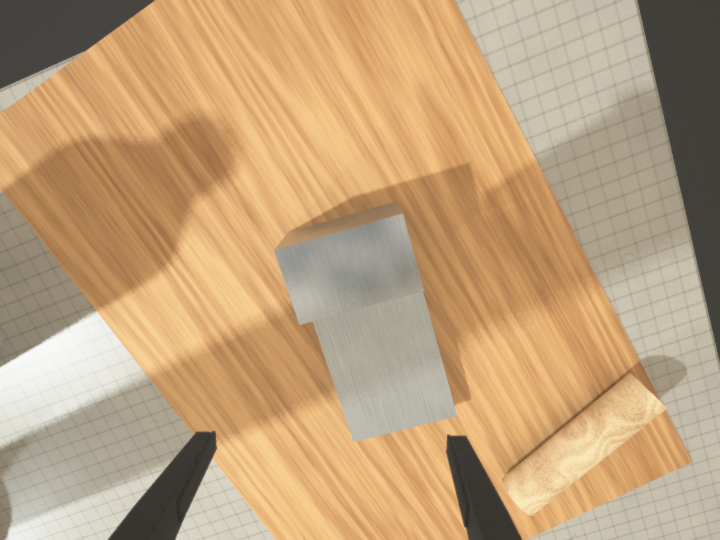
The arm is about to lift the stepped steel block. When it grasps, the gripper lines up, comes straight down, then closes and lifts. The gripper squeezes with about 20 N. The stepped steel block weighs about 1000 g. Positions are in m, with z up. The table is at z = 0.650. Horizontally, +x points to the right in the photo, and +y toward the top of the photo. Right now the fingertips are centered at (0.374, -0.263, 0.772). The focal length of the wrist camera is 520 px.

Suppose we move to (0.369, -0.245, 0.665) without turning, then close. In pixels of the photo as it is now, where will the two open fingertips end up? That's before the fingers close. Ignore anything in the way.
(263, 280) and (404, 282)

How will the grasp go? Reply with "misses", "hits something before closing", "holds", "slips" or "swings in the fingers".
hits something before closing

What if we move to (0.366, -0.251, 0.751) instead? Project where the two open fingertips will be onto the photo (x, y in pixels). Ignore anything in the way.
(205, 371) and (412, 374)

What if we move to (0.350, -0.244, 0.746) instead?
(162, 347) and (366, 349)

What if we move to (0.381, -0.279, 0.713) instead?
(274, 392) and (440, 395)
